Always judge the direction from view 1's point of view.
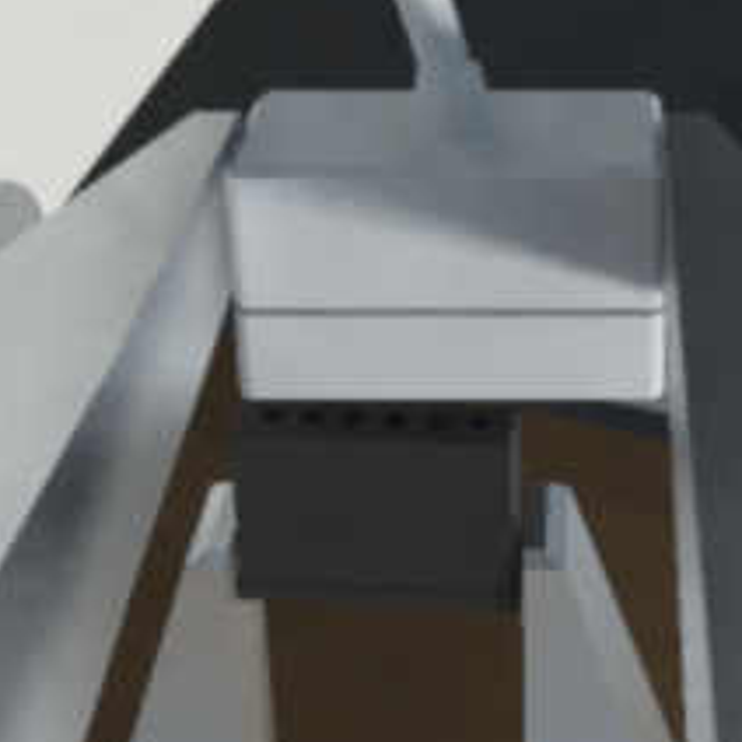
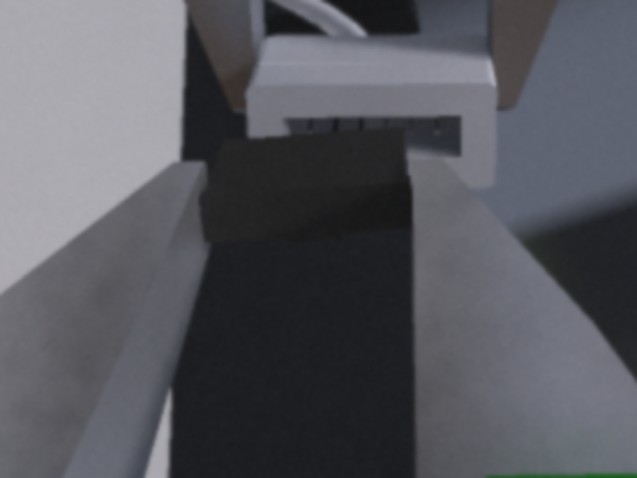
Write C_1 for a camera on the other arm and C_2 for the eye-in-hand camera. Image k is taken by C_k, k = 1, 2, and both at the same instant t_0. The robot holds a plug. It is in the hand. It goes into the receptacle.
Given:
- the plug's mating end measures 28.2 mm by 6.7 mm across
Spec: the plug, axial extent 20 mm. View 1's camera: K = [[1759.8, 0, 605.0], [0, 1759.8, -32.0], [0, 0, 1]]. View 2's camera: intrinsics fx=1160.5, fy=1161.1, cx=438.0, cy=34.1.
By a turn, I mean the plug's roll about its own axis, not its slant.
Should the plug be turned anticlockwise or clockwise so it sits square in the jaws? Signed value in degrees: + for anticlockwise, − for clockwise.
4
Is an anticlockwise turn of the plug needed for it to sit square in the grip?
Yes
